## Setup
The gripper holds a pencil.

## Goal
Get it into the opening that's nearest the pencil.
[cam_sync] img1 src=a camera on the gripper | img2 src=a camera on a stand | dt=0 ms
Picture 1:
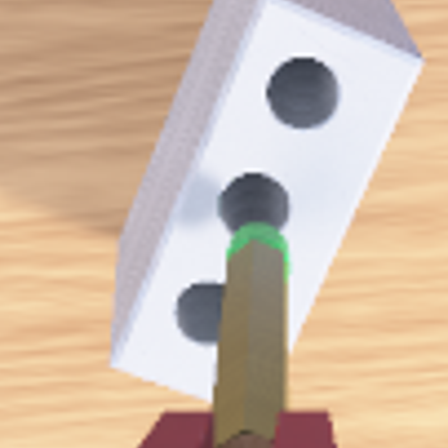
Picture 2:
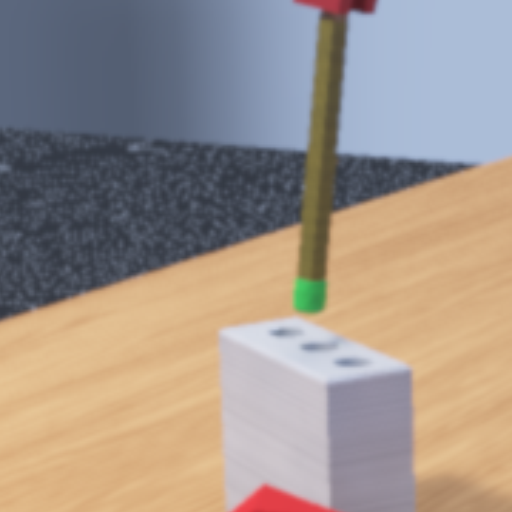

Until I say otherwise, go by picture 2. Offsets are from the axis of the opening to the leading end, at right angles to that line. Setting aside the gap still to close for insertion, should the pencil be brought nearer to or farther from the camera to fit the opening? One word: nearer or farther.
nearer

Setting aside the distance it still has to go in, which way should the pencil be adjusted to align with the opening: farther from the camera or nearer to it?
Nearer

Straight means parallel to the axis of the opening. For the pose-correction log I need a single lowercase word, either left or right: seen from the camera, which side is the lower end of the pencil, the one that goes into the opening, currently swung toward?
left

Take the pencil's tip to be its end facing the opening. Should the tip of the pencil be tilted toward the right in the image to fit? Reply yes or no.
yes

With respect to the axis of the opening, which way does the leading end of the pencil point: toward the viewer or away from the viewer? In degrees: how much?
away, 0.7 deg

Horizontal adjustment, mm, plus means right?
3 mm

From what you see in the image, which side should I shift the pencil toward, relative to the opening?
The right

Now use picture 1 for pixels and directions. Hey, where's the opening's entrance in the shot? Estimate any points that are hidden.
(254, 207)

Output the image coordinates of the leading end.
(258, 252)

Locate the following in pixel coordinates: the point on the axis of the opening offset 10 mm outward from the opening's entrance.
(257, 229)

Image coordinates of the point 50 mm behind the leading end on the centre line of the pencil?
(253, 357)

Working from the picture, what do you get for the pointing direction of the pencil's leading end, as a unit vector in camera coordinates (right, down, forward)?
[-0.05, -0.41, 0.91]

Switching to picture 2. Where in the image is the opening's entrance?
(319, 346)

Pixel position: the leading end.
(308, 310)

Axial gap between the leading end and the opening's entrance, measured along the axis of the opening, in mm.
10 mm

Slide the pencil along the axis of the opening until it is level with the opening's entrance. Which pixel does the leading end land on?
(309, 344)

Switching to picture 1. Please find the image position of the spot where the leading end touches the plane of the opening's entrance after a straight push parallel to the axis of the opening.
(255, 229)

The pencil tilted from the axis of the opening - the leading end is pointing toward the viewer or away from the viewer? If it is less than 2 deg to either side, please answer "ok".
away

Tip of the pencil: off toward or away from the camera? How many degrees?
Away, 5.8°
